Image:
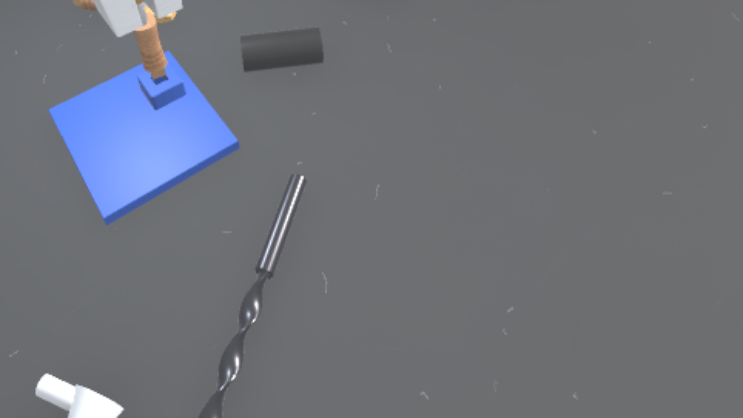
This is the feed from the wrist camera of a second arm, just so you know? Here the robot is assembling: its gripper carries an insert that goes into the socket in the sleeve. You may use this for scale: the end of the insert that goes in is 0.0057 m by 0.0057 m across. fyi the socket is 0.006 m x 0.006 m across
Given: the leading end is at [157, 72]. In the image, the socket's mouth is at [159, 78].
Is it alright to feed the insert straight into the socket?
No. Roll the insert 9 degrees counterclockwise, as seen from its rear end. Then slide it straight in.
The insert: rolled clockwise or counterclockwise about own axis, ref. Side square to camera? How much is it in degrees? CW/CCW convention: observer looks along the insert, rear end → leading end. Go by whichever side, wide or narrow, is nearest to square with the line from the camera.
Unclear from this view: somewhere between 19 degrees clockwise and 18 degrees counterclockwise. I'd look again from closer, or from another side.
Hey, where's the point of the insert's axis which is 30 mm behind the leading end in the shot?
[142, 20]
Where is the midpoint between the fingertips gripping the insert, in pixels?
[139, 8]
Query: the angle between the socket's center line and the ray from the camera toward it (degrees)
43 degrees
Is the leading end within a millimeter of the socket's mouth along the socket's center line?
no
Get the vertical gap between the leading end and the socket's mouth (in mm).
3.5 mm
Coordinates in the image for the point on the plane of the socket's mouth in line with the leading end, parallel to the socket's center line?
[159, 78]
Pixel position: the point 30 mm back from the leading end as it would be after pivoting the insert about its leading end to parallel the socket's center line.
[142, 20]
